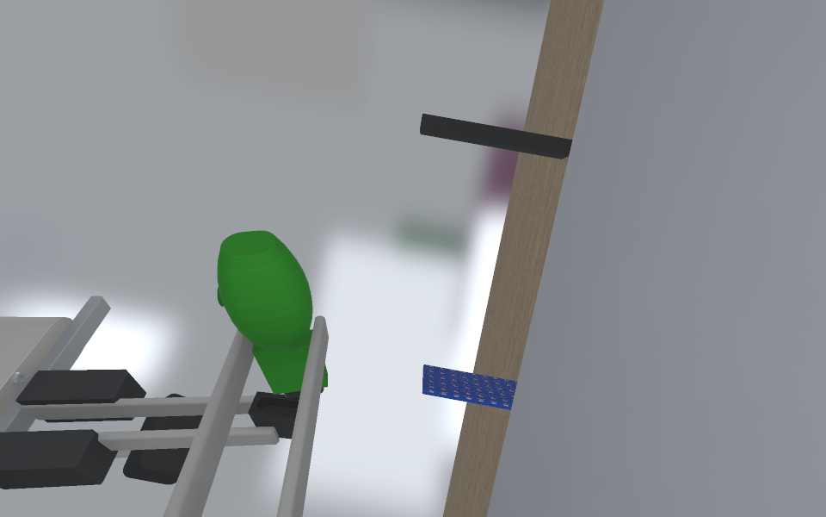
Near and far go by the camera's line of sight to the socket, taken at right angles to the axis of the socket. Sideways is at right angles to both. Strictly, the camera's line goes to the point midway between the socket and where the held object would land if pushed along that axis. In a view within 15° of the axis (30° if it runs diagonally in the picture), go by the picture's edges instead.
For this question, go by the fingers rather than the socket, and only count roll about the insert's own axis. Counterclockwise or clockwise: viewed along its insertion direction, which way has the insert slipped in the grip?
It has slipped counterclockwise in the grip.
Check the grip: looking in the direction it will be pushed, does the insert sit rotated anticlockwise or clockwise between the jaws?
It sits rotated anticlockwise between the jaws.
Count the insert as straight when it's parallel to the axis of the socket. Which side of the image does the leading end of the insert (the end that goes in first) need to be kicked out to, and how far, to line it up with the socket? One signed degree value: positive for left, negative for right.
2°
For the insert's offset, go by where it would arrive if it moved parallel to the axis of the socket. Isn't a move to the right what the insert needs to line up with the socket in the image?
No
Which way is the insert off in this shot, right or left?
It's off to the right.
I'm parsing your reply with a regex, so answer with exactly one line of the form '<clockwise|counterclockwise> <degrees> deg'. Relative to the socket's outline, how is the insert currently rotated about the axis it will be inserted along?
counterclockwise 15 deg
